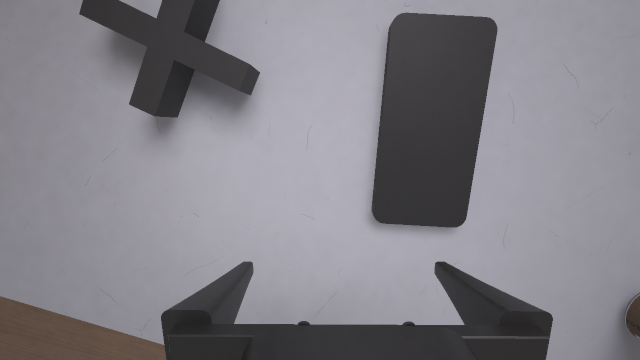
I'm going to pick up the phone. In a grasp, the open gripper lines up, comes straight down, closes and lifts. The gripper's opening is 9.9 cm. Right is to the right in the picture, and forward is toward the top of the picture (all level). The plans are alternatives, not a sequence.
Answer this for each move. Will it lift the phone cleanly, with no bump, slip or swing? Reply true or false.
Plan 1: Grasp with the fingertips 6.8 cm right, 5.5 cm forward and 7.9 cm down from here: true
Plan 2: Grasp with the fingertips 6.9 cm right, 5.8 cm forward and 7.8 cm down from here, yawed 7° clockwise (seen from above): true
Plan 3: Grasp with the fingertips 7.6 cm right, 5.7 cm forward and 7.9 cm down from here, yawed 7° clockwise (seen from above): true
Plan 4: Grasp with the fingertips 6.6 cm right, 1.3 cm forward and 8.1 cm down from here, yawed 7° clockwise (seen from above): true
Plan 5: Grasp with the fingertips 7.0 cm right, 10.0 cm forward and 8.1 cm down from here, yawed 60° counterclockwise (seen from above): false
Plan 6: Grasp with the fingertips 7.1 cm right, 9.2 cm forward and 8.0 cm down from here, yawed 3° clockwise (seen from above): true
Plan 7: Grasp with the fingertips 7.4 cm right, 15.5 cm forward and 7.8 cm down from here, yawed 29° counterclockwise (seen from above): false
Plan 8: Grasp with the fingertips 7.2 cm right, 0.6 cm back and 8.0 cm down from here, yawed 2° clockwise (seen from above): false
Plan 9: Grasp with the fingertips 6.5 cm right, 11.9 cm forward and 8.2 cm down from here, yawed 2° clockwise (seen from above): true
